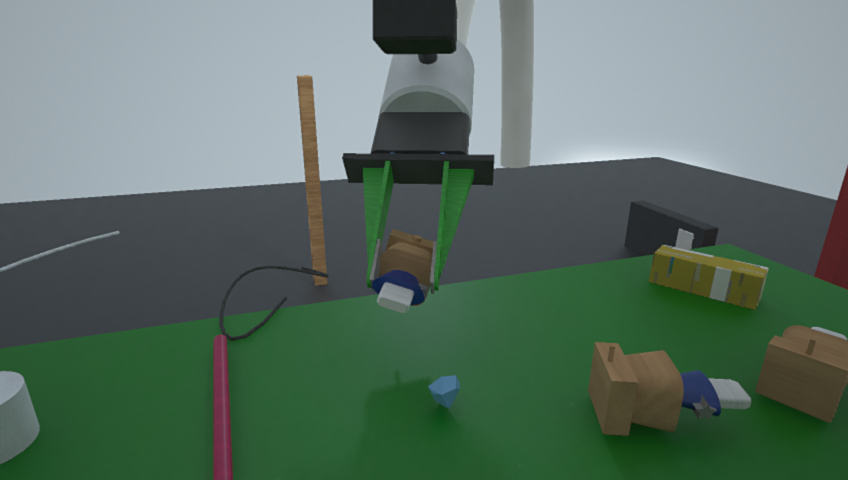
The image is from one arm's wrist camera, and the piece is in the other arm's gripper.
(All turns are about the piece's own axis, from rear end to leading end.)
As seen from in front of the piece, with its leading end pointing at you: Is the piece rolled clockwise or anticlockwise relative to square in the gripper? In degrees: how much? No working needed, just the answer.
clockwise, 16.6 degrees

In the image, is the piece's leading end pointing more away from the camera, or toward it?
toward

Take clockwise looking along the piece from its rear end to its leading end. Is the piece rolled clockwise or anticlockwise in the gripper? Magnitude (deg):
anticlockwise, 16.6 degrees
